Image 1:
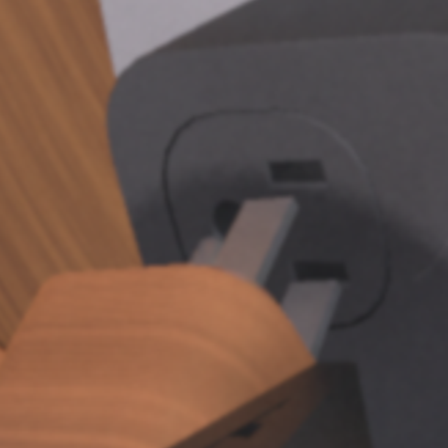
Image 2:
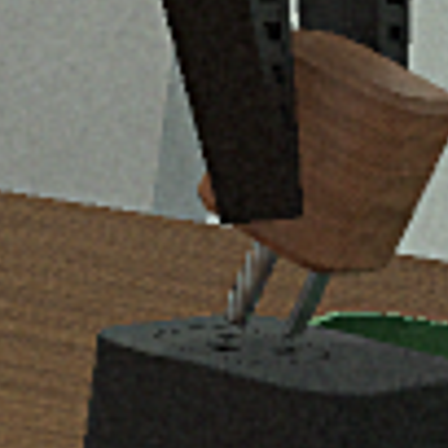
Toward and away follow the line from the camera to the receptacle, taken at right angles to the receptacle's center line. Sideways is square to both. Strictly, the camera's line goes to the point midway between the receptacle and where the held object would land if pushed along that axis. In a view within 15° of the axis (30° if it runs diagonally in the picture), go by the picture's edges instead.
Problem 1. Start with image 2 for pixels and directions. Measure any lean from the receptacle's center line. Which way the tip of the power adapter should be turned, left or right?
It should be turned to the right.

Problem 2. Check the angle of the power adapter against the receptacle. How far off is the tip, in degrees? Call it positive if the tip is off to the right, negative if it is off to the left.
-16°

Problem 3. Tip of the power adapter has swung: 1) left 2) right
1

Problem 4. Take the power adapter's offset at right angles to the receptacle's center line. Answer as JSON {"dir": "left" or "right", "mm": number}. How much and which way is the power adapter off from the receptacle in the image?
{"dir": "right", "mm": 0.9}

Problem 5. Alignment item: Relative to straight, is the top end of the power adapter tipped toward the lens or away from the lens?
The top end is tipped 7° toward the lens.
